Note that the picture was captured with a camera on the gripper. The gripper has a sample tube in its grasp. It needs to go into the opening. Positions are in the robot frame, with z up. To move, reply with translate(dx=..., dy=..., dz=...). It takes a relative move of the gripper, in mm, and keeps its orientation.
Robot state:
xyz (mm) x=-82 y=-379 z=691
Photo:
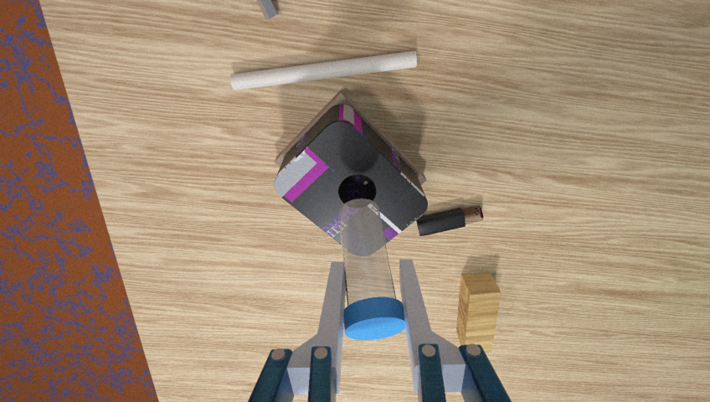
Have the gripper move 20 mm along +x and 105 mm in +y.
translate(dx=20, dy=105, dz=0)
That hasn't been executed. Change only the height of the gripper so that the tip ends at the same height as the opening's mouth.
translate(dx=0, dy=0, dz=-27)
